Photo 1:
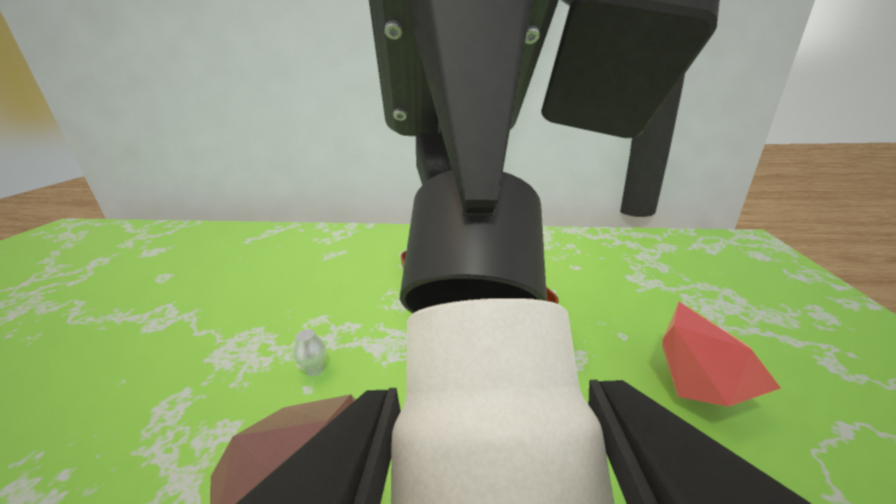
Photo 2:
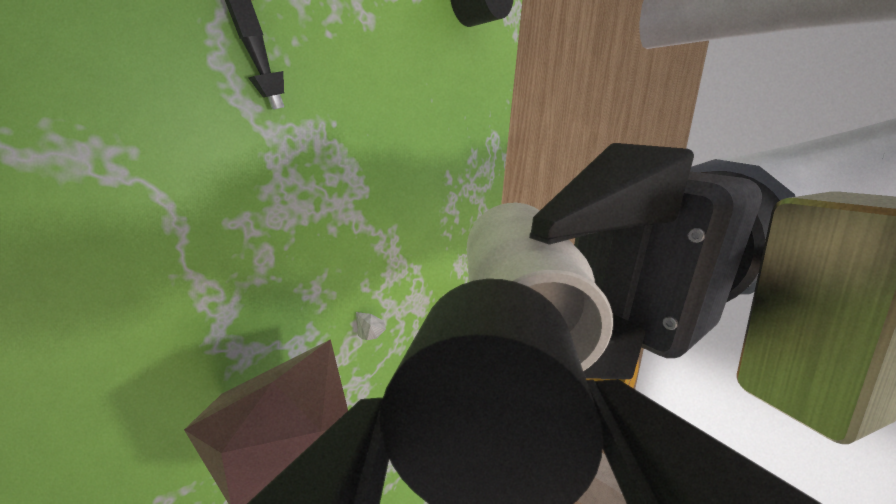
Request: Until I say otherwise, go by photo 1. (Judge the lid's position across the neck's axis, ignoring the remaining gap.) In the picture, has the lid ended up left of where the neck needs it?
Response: Yes
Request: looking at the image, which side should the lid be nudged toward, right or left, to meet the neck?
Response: right
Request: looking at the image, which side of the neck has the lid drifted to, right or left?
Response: left
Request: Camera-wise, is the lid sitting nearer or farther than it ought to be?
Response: farther
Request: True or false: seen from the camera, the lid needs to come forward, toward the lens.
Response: True
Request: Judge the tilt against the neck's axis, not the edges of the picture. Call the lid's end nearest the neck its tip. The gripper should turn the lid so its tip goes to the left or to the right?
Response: So the tip goes to the right.
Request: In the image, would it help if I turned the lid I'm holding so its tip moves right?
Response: Yes
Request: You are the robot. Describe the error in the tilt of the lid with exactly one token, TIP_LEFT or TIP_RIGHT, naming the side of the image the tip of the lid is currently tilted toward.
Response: TIP_LEFT
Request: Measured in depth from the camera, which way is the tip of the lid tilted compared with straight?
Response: Toward the camera
